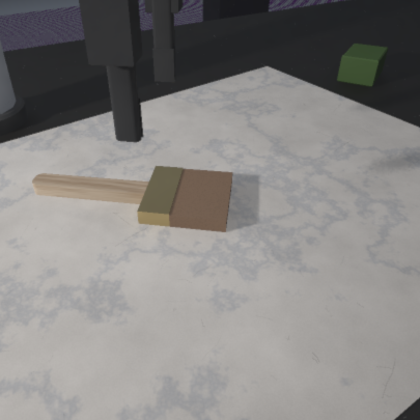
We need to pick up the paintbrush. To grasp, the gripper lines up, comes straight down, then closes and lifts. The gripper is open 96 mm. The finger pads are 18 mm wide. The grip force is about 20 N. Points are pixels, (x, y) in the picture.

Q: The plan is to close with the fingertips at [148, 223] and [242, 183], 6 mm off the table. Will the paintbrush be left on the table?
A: Yes
